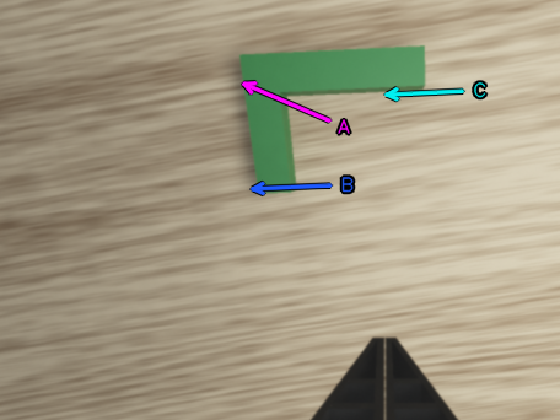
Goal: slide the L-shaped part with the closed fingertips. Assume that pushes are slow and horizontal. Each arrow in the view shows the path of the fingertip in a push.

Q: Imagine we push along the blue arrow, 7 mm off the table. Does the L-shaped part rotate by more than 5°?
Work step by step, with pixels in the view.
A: The push goes from (329, 185) to (253, 188).
In the view, it goes mostly left.
The center of mass is at (312, 99).
The push's line passes below the center of mass.
Pushing left, below the center of mass, turns it clockwise.
Answer: Yes
